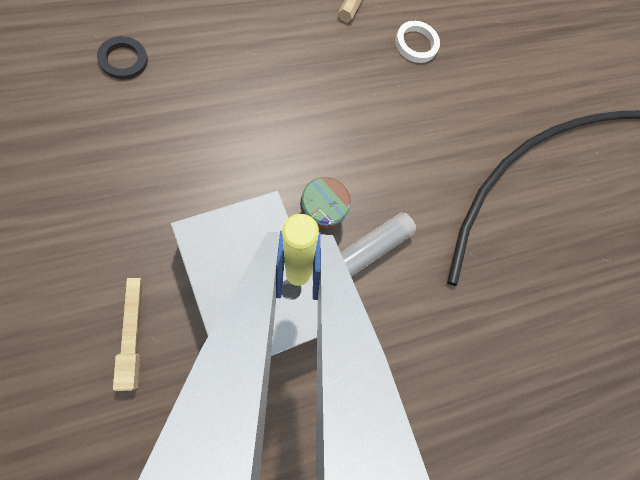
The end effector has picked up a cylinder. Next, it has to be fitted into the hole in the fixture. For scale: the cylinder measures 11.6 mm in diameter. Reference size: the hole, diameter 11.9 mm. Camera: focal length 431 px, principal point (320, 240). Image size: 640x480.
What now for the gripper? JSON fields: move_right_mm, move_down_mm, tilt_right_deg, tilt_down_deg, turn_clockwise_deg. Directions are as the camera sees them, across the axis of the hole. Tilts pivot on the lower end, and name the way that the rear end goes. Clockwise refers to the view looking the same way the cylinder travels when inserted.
{"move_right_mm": 0.7, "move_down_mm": 0.3, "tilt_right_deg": 6, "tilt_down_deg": 0, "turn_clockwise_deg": 0}
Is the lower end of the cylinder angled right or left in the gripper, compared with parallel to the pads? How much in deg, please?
0°
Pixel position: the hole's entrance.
(290, 289)
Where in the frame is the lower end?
(298, 273)
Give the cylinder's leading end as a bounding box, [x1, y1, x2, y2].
[287, 263, 308, 284]
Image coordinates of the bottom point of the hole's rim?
(290, 299)
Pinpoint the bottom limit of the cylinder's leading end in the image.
(298, 284)
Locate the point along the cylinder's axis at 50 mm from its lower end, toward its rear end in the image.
(299, 243)
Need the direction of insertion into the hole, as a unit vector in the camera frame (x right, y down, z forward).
[-0.16, 0.28, 0.95]
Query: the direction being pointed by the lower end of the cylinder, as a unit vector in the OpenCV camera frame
[-0.06, 0.28, 0.96]
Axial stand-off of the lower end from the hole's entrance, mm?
Unclear when looking along the axis: roughly 30 to 55 mm. A look from the side would help.
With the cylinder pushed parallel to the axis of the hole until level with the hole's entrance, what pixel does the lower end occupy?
(289, 288)
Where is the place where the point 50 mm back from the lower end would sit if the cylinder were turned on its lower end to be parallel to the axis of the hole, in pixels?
(314, 244)
